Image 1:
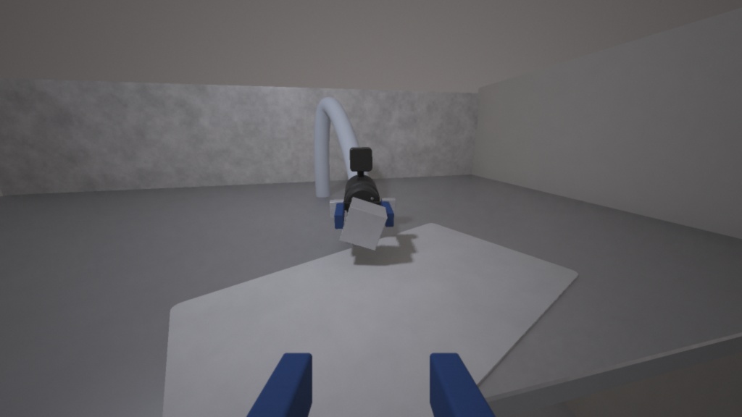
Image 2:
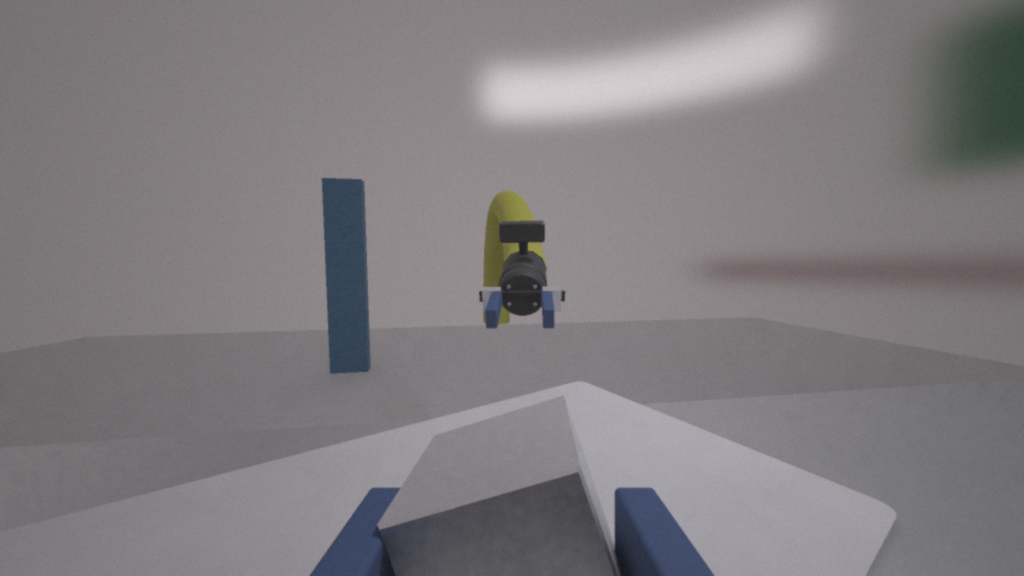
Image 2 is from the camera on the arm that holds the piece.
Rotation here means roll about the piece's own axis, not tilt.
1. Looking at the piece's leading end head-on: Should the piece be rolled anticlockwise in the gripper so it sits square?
yes

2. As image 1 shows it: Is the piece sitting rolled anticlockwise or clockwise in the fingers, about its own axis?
clockwise

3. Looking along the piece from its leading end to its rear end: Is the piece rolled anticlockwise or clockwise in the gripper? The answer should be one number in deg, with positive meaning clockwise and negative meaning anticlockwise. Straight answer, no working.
19

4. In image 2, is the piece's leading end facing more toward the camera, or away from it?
away

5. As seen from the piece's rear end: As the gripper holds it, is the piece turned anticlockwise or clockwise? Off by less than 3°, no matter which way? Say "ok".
anticlockwise
